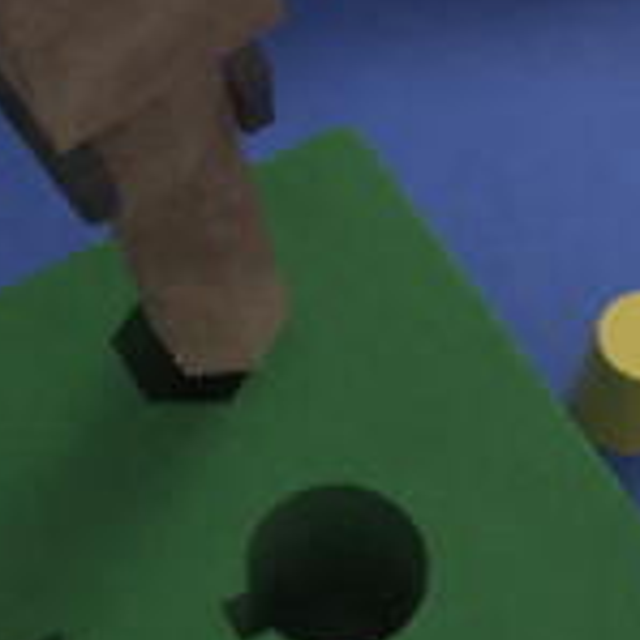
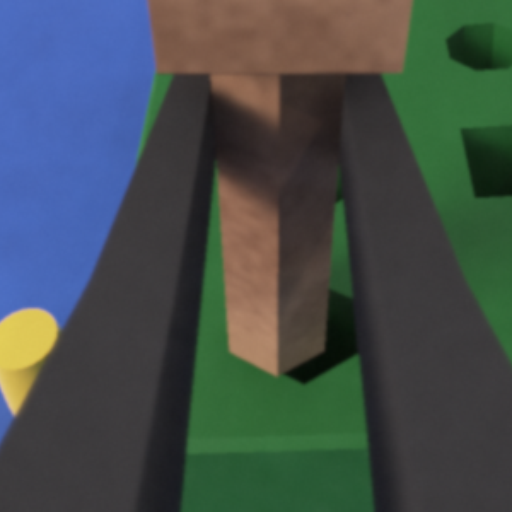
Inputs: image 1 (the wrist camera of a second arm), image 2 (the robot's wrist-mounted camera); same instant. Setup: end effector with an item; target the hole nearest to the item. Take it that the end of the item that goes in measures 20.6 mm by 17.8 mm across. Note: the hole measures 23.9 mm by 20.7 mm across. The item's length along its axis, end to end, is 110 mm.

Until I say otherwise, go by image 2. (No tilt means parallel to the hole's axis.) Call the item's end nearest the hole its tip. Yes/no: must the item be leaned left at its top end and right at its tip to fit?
yes
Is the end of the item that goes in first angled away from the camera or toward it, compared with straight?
away
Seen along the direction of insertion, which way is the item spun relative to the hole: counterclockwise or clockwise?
It's spun counterclockwise.
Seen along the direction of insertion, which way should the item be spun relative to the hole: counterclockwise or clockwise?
It should be spun clockwise.
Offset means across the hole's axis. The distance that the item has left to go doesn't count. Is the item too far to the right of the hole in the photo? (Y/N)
N
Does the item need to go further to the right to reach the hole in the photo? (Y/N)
Y
